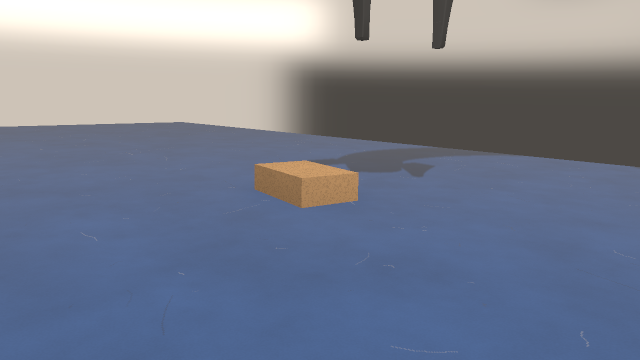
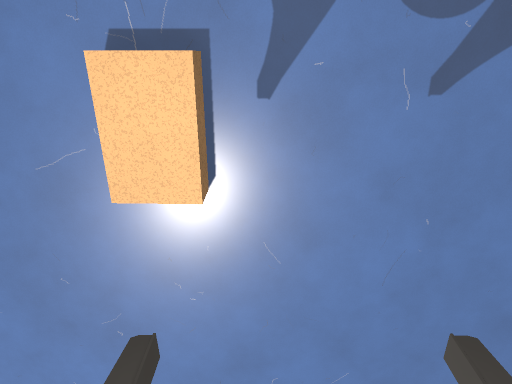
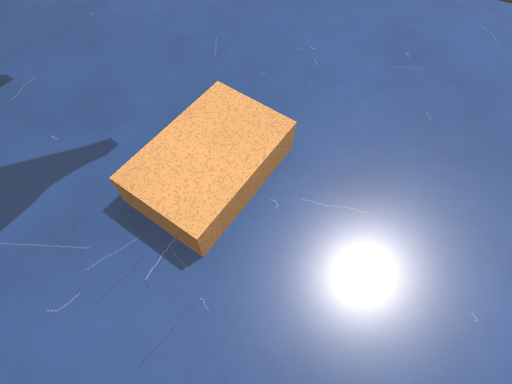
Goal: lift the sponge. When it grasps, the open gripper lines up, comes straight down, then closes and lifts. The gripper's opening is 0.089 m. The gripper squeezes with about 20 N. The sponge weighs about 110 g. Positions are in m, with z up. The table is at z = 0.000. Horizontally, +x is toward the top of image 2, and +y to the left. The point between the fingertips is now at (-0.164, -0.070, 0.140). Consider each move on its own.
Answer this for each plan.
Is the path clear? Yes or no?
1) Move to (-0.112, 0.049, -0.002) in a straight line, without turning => No
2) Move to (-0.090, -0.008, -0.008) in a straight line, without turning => No
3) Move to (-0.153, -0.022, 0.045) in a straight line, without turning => Yes
